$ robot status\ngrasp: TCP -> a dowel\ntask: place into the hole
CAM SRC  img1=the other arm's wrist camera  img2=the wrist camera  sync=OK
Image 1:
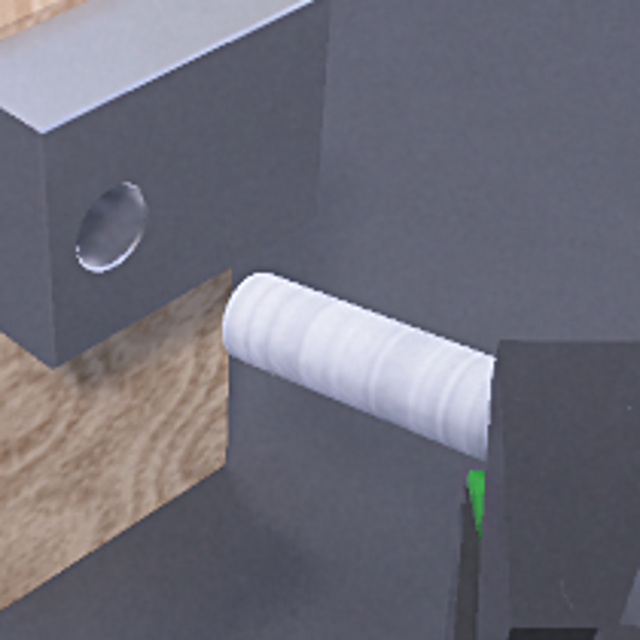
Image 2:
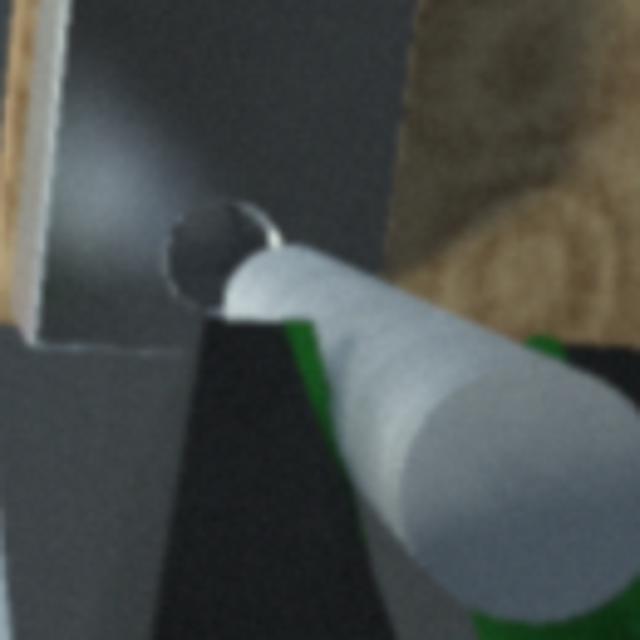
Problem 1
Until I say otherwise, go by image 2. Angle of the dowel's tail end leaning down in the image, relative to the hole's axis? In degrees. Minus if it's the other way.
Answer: -5
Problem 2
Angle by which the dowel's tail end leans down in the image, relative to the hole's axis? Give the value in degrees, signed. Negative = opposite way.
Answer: -5
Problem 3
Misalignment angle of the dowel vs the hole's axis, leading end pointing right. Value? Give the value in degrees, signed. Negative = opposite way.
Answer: 9
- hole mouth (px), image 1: (113, 228)
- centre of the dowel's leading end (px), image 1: (252, 316)
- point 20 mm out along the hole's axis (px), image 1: (204, 288)
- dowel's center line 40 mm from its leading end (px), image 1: (486, 408)
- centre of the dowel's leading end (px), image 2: (287, 307)
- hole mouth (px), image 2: (221, 257)
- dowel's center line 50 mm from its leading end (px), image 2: (396, 390)
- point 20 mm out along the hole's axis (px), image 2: (267, 289)
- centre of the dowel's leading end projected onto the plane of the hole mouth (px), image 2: (215, 257)
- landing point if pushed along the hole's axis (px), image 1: (112, 224)
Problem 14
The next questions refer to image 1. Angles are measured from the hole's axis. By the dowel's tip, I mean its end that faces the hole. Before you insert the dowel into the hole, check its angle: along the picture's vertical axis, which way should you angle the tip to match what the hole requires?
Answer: Up
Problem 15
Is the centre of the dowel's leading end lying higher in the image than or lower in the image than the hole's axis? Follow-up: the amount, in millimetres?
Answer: higher, 0.5 mm
